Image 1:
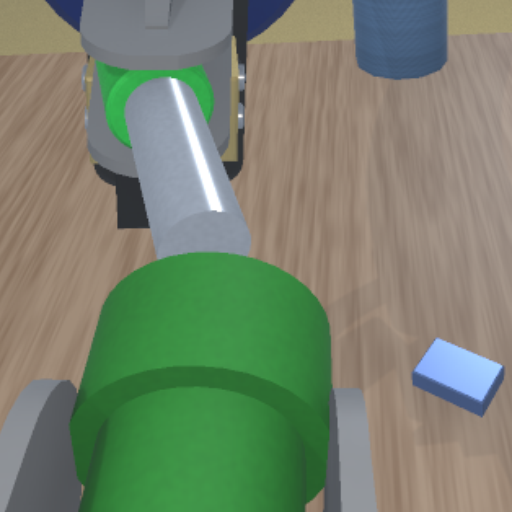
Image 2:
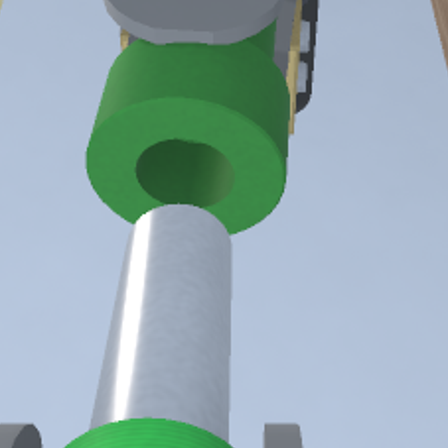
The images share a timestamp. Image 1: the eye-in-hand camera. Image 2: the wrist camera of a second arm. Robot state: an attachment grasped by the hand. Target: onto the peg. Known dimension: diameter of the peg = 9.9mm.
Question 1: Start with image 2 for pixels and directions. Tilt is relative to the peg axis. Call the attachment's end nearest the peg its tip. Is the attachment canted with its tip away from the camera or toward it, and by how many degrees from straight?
Tip away from the camera, 18°
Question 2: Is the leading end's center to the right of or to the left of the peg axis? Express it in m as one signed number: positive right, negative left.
0.000
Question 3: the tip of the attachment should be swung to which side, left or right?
right
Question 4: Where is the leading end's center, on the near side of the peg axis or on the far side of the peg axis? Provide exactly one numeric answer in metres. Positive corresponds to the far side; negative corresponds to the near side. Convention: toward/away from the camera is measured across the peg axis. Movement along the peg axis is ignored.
-0.001
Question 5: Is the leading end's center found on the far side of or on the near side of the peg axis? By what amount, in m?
near side, 0.001 m
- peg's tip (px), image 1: [205, 249]
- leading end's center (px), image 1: [215, 335]
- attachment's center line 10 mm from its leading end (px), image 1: [203, 435]
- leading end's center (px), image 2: [185, 174]
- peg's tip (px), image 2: [179, 250]
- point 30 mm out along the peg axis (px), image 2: [194, 113]
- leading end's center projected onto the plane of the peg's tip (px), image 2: [178, 236]
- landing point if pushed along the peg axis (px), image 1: [191, 251]
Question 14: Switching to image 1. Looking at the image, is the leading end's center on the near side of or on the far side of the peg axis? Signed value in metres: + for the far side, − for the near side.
0.000
